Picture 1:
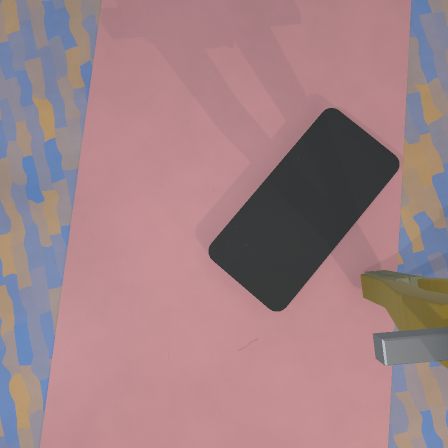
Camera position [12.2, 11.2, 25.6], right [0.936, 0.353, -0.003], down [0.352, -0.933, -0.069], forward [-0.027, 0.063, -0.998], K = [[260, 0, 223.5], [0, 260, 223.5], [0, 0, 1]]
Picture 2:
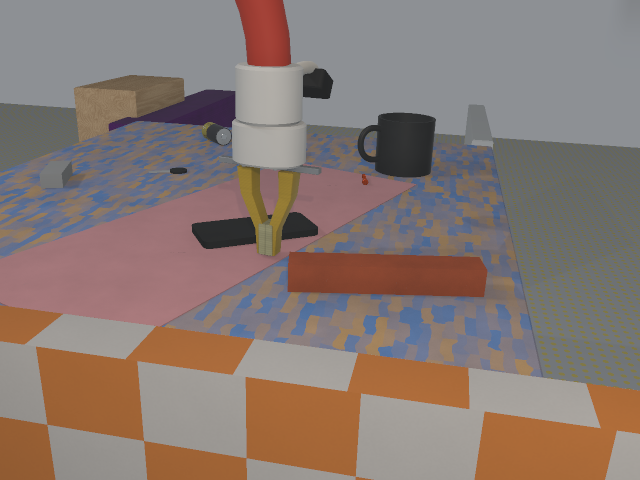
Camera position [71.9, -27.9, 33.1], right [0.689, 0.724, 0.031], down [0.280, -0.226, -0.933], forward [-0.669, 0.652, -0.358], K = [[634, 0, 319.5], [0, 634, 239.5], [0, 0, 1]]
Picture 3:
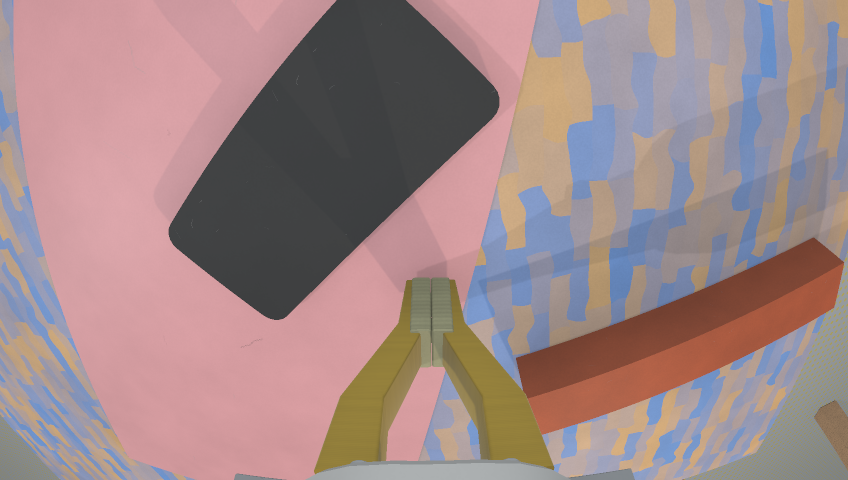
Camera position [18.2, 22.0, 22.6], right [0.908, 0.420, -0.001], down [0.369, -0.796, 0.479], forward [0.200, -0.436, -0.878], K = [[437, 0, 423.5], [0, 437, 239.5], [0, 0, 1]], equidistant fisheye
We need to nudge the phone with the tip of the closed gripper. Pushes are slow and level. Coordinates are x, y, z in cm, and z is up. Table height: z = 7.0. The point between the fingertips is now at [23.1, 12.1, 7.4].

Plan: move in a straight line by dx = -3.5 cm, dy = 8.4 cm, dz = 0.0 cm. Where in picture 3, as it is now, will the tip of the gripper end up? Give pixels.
[443, 77]

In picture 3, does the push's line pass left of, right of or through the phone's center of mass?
Right of it

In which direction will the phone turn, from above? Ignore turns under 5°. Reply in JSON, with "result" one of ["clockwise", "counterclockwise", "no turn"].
{"result": "counterclockwise"}

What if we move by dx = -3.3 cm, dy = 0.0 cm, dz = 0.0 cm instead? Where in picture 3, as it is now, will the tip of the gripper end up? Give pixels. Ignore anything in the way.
[359, 268]
